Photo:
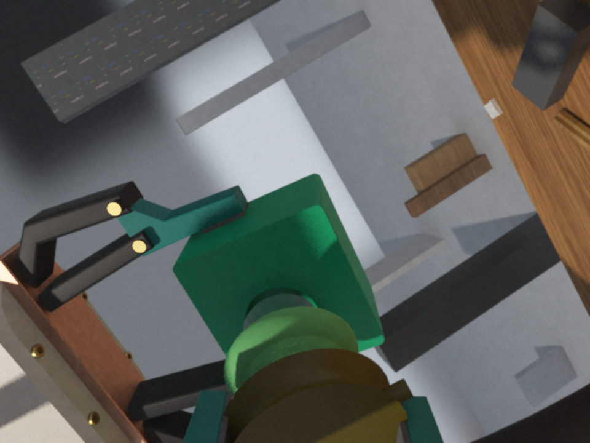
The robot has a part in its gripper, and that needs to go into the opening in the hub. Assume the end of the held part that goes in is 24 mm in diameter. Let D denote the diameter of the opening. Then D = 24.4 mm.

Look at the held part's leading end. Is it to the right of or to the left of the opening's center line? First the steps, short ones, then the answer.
Tip at (280, 323), opening at (282, 320)
Gap along the axis ≈ 4.8 mm
Pushed straight in, it lands at (281, 315)
Its miss has a component of 2.0 px left
Scale that way ≈ 3.1 px/mm
Offset = 2.0 / 3.1 = 0.6 mm
So: Left

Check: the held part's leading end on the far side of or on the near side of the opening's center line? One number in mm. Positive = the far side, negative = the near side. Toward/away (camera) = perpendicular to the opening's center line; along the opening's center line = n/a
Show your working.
Tip at (280, 323), opening at (282, 320)
Gap along the axis ≈ 4.8 mm
Pushed straight in, it lands at (281, 315)
Its miss has a component of 5.2 px to the near side
Scale that way ≈ 2.64 px/mm
Offset = 5.2 / 2.64 = 2.0 mm
So: -2.0

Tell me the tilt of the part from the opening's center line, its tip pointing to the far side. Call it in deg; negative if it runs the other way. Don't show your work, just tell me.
-5

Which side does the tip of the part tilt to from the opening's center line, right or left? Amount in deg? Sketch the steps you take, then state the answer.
Tip at (280, 323)
30 mm back along its center line: (303, 398)
If it were straight, that would be at (274, 391)
The difference has a component of 29.5 px right
At about 3.9 px/mm, that's 29.5 / 3.9 = 7.6 mm
Its rear end leans asin(7.6 / 30) = 15° that way, so its tip points left
So: Left, 15 degrees

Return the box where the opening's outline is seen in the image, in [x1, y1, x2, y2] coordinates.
[245, 287, 320, 351]

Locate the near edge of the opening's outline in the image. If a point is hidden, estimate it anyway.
(285, 287)

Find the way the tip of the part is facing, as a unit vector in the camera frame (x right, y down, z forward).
[-0.23, -0.46, 0.86]
